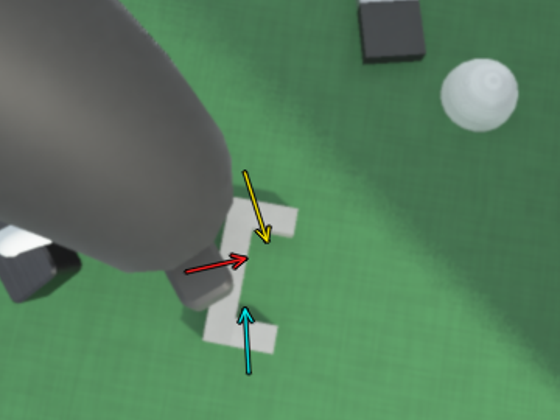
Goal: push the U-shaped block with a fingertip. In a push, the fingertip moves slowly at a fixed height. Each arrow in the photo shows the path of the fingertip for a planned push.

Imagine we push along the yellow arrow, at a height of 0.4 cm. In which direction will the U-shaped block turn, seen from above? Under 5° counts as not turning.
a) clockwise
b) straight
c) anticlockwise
a
